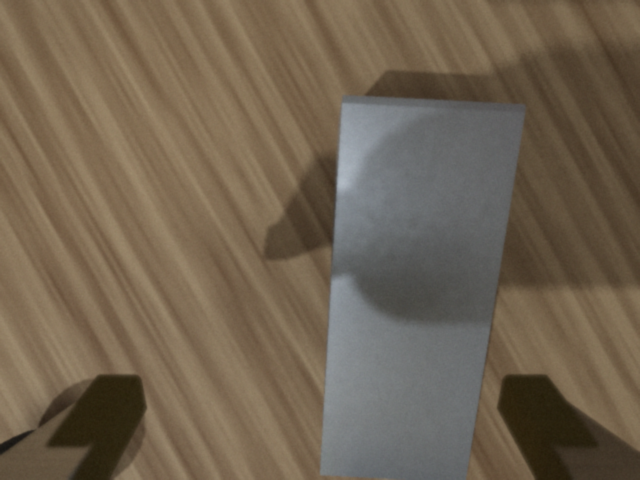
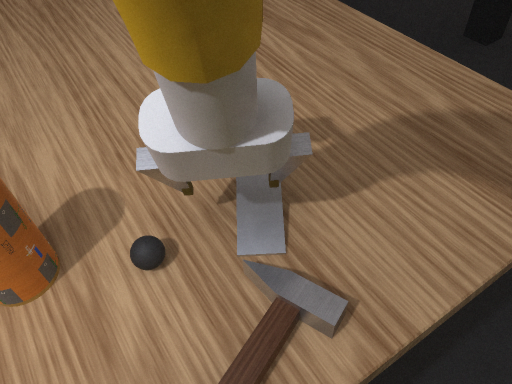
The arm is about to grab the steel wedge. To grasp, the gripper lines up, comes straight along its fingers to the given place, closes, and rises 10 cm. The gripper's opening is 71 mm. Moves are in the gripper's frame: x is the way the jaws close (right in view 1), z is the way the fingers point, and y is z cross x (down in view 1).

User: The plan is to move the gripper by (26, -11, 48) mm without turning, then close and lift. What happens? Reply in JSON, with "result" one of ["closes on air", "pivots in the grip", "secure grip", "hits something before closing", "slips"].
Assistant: {"result": "secure grip"}
